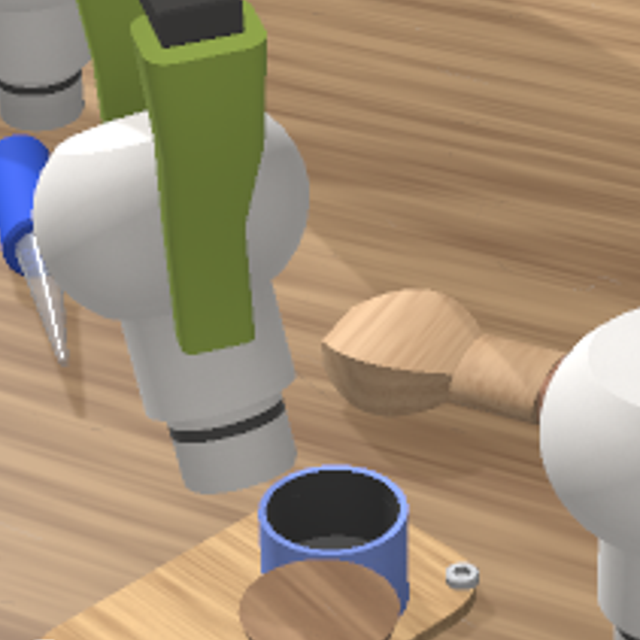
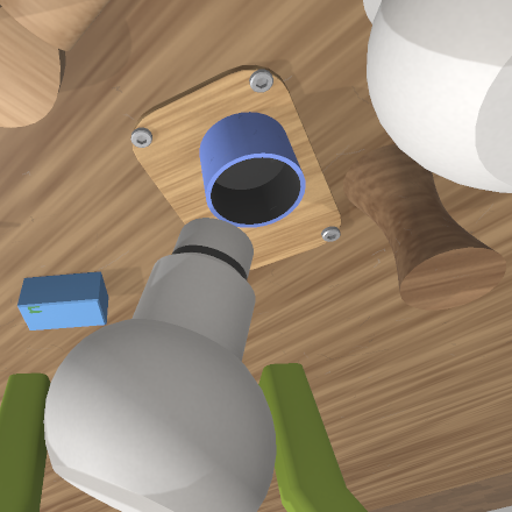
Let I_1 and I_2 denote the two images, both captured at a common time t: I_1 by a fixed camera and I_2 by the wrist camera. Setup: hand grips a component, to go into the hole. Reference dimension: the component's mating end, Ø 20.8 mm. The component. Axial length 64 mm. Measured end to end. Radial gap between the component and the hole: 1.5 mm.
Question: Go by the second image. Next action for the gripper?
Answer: Tilt the component's back end 22° right and 2° toward the camera, pivoting on its tip. Shift the component 12.8 mm right and 11.3 mm toward the camera. Then guide it straight in.
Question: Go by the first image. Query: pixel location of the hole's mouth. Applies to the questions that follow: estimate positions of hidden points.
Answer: [332, 509]
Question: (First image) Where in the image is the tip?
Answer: [241, 472]
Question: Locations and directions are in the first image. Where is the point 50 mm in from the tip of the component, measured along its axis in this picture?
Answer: [169, 203]
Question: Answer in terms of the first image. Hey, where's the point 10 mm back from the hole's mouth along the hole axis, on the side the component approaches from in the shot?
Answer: [331, 463]
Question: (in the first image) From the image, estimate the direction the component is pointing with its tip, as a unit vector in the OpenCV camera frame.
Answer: [0.25, 0.93, 0.28]
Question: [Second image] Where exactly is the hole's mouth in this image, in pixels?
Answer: [255, 193]
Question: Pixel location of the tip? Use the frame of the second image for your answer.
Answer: [217, 241]
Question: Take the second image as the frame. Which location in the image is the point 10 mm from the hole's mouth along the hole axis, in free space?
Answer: [262, 219]
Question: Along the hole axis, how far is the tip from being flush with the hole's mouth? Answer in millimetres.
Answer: 4.2 mm
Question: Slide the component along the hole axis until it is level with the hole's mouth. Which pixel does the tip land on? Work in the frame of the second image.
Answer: [215, 230]
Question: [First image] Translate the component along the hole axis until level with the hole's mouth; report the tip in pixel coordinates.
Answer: [242, 492]
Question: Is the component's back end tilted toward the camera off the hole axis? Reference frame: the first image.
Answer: No
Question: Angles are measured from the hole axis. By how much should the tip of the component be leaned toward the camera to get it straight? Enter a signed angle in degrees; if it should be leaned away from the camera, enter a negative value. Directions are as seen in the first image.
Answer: -19°
